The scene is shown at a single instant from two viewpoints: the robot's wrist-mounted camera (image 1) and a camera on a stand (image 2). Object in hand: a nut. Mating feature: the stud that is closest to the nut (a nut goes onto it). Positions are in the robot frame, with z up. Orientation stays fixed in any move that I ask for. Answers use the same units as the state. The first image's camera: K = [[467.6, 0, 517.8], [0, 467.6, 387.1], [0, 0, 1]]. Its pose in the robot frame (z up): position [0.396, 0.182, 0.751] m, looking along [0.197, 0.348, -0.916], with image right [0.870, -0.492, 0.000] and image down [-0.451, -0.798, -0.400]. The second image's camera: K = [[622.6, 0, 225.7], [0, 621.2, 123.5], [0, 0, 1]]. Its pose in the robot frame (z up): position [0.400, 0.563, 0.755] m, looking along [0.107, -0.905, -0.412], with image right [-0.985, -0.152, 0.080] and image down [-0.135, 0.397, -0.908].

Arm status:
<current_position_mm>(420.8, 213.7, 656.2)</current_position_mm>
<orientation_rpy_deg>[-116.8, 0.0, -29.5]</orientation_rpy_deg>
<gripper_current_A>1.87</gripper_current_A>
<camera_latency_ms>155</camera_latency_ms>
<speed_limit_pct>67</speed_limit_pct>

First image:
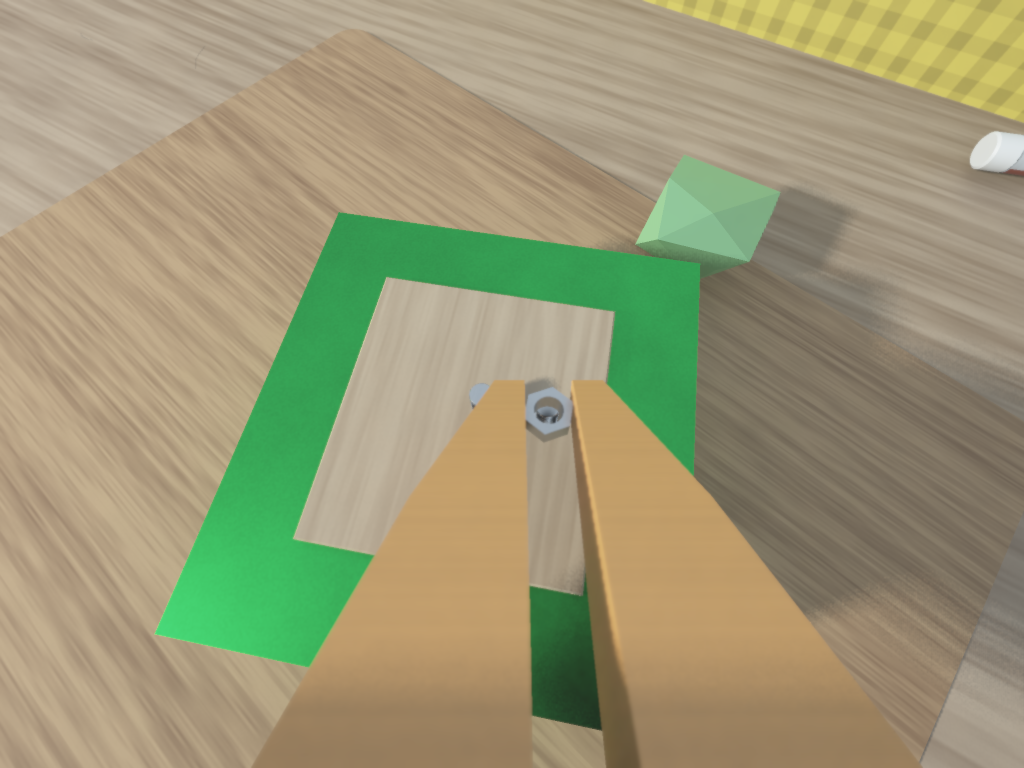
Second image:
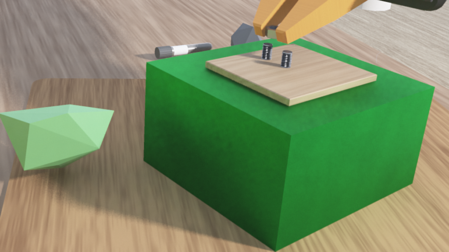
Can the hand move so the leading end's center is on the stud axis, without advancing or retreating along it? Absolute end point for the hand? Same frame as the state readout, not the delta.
(423.6, 217.9, 656.2)
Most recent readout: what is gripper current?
1.87 A
